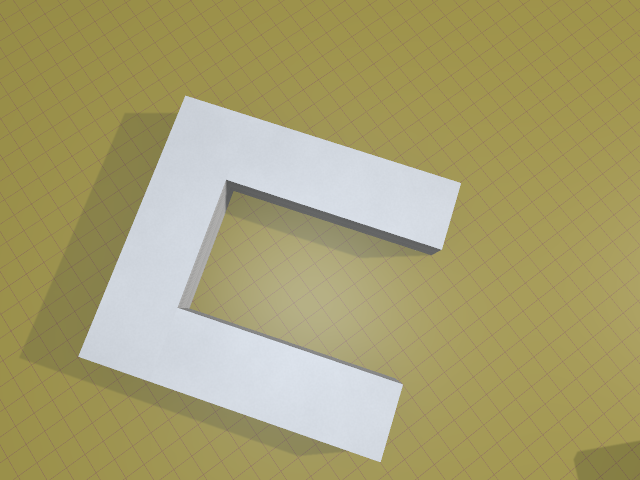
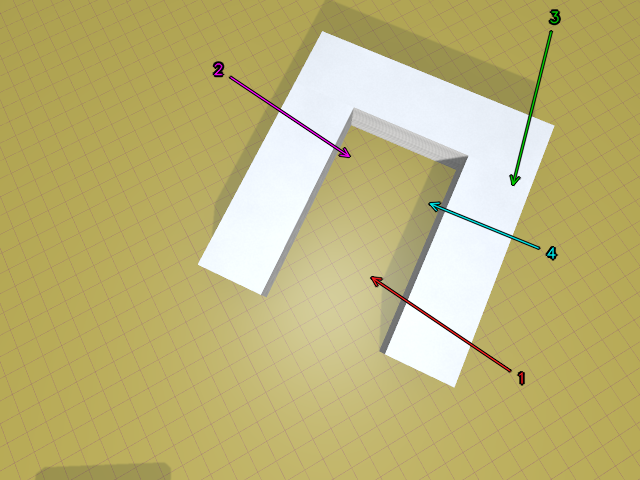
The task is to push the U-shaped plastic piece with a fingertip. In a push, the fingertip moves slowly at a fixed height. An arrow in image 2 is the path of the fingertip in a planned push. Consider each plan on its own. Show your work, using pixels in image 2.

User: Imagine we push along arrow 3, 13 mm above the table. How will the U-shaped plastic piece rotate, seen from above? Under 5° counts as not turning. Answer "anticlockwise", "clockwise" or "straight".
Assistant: Center of mass: [386, 182]
Path: [551, 31] to [513, 184]
Looking along the push, its line passes 53 mm left of the center of mass.
Pushing on the left turns it clockwise.
Answer: clockwise

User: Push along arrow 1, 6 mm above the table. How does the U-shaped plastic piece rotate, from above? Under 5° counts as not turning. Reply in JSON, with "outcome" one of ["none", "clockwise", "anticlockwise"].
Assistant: Center of mass: [386, 182]
Path: [510, 370] to [372, 277]
Looking along the push, its line passes 40 mm left of the center of mass.
Pushing on the left turns it clockwise.
Answer: {"outcome": "clockwise"}
